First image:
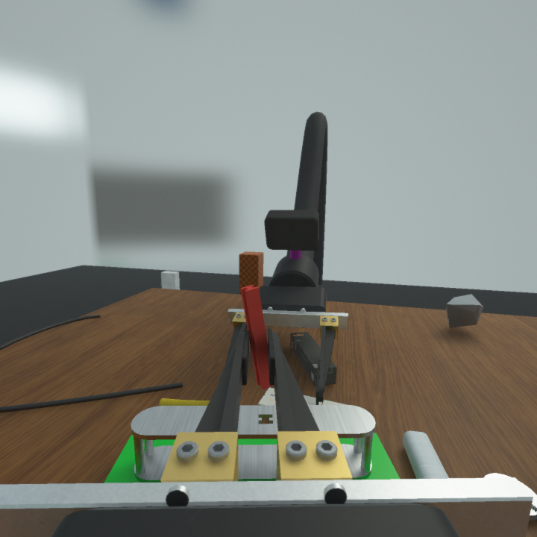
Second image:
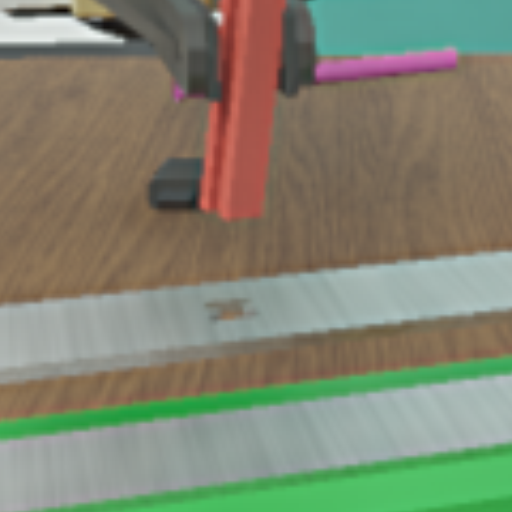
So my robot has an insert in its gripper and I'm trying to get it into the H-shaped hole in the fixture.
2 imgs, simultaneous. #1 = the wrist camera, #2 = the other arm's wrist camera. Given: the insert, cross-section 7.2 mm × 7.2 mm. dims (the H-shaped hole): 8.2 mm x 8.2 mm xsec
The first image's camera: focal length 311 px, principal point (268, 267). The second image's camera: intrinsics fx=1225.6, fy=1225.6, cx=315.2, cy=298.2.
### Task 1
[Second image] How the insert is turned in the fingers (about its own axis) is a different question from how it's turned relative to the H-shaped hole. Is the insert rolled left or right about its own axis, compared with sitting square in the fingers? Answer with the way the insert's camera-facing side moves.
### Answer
right
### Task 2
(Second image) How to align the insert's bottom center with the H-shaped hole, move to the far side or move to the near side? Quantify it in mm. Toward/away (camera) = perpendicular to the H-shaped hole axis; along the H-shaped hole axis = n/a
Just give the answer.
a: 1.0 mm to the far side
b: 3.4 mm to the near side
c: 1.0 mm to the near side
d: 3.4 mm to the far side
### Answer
d
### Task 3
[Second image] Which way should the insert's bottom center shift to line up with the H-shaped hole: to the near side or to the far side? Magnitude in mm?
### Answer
3.4 mm to the far side
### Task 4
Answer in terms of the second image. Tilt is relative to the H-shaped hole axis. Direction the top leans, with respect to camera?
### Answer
Away from the camera.
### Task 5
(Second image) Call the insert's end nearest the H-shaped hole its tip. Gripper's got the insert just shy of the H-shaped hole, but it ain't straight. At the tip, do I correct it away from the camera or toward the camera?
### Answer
Away
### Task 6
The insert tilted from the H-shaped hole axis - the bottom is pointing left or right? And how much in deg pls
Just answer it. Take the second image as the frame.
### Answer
8° left
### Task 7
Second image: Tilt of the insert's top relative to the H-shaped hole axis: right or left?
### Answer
right
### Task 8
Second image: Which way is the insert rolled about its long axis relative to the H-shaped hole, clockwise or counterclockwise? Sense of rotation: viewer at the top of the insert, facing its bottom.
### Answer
counterclockwise
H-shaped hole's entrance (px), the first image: (265, 418)
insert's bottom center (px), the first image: (265, 384)
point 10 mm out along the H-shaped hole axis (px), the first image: (265, 402)
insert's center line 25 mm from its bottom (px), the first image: (258, 344)
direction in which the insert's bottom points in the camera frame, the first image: [0.14, 0.96, 0.24]
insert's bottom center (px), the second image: (231, 213)
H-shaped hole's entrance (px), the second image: (230, 309)
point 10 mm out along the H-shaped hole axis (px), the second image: (228, 255)
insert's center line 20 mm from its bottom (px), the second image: (243, 91)
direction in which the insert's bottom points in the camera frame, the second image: [-0.12, 0.94, 0.31]
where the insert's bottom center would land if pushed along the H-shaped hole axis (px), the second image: (235, 317)
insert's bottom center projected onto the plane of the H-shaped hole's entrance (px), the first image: (265, 414)
